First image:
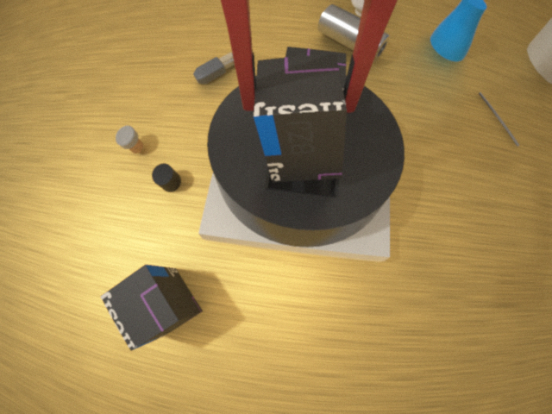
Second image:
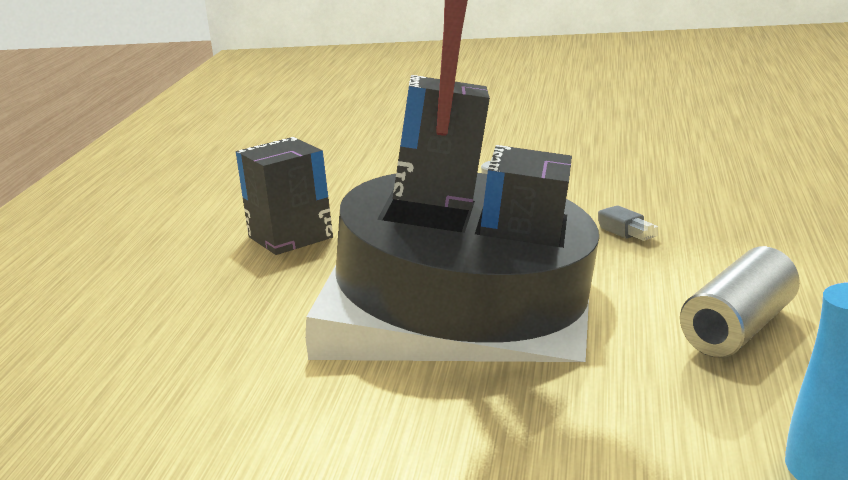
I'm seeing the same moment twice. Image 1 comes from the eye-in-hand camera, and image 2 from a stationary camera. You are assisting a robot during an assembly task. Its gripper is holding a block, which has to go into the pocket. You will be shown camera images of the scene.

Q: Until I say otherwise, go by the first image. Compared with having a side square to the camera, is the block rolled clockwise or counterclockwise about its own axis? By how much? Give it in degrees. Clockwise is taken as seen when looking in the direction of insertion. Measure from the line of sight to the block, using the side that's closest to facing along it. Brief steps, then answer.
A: Across its leading end, its midline runs from [273, 154] to [338, 150]
Square to the camera, that would run from [273, 155] to [338, 149]
So it's rolled about 2° clockwise
Answer: Clockwise, 2°
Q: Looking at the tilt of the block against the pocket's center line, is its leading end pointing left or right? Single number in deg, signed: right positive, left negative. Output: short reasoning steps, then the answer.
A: Leading end at [305, 152]
50 mm back along its center line: [299, 97]
If it were straight, that would be at [313, 100]
The difference has a component of 13.6 px left
At about 1.93 px/mm, that's 13.6 / 1.93 = 7.0 mm
Its back end leans asin(7.0 / 50) = 8° that way, so its leading end points right
Answer: 8
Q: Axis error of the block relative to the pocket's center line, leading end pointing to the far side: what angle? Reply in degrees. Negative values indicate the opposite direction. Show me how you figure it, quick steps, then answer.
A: Leading end at [305, 152]
50 mm back along its center line: [299, 97]
If it were straight, that would be at [313, 100]
The difference has a component of 1.9 px to the far side
At about 1.39 px/mm, that's 1.9 / 1.39 = 1.4 mm
Its back end leans asin(1.4 / 50) = 2° that way, so its leading end points to the near side
Answer: -2
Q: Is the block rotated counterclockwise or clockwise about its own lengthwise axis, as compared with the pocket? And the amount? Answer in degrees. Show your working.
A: Across its leading end, its midline runs from [273, 154] to [338, 150]
Matched to the pocket, that would run from [273, 151] to [338, 153]
So it's rolled about 7° counterclockwise
Answer: Counterclockwise, 7°
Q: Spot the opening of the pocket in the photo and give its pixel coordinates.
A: [304, 161]
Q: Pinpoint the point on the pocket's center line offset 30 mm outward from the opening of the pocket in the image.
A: [308, 135]
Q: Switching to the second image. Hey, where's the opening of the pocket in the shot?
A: [427, 210]
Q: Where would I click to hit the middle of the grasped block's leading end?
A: [432, 195]
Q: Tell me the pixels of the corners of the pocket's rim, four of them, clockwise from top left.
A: [396, 190], [471, 201], [461, 230], [381, 218]
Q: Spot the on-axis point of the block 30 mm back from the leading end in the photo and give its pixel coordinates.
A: [440, 142]
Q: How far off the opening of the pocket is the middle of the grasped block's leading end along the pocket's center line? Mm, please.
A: 8.9 mm
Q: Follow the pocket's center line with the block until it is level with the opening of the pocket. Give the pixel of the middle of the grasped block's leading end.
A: [430, 210]
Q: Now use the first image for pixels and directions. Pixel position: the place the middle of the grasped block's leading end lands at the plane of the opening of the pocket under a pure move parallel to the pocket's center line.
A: [304, 159]
